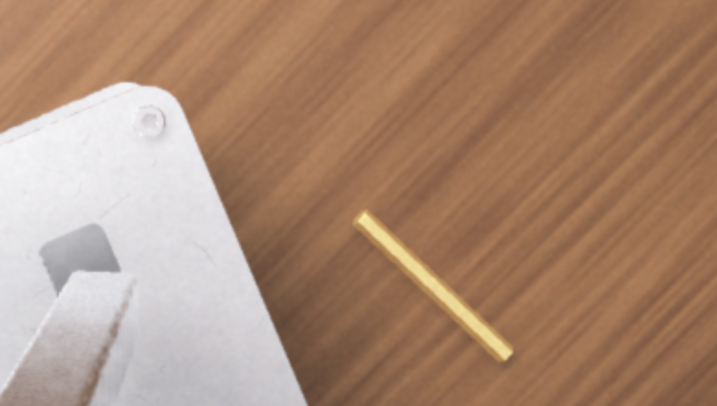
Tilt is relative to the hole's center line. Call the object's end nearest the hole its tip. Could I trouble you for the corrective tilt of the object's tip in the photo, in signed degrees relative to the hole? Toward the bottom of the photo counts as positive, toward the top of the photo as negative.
+4.5°
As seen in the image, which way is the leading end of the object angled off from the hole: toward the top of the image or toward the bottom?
top
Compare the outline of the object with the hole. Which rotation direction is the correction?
Counterclockwise
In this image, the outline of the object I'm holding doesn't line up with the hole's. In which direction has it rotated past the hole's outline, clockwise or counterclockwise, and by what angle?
Clockwise, 23.3°.
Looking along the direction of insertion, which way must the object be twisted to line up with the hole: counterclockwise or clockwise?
counterclockwise
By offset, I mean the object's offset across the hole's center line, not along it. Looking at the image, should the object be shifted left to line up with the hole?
Yes
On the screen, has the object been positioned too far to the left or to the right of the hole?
It has been positioned too far to the right.
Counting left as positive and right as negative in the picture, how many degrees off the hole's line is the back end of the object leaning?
10.5°
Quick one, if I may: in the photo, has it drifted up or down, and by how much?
Down, 1.9 mm
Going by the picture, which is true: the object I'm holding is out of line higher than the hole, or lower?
lower
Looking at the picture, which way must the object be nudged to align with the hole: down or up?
Up
